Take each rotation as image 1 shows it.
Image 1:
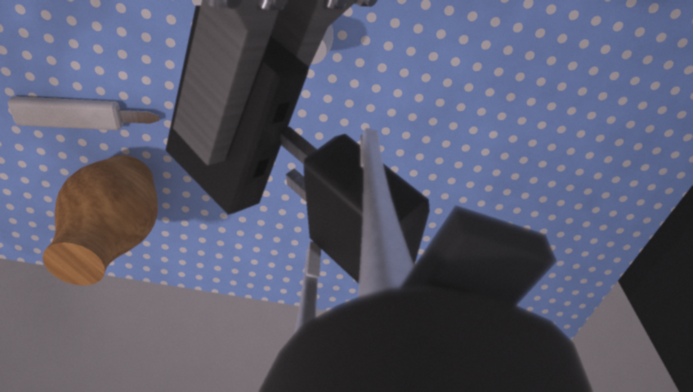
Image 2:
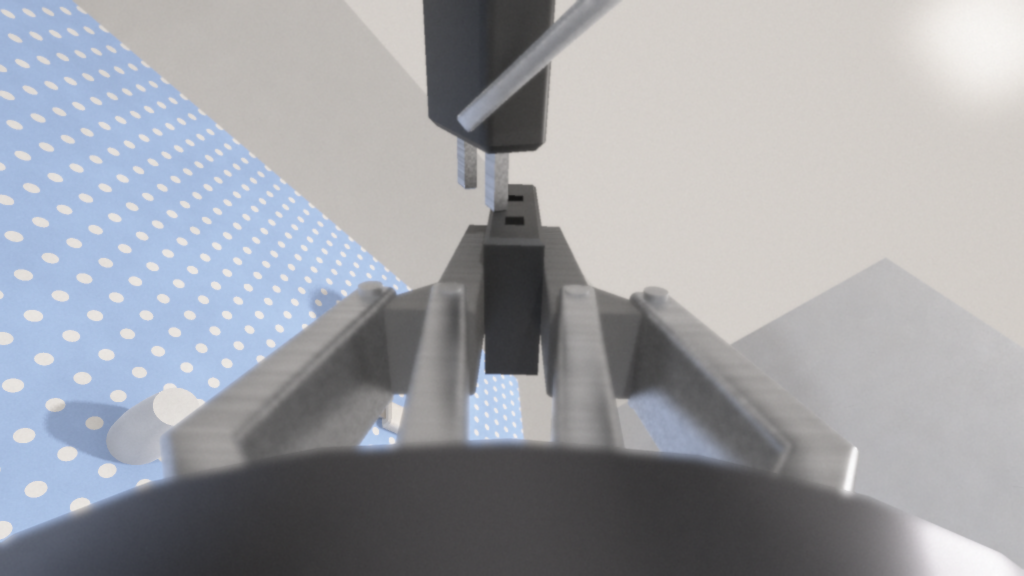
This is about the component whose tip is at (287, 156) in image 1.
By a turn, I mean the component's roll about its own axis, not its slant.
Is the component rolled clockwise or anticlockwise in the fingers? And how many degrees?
26.6° anticlockwise
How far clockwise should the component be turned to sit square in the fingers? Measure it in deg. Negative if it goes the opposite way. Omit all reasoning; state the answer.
26.6
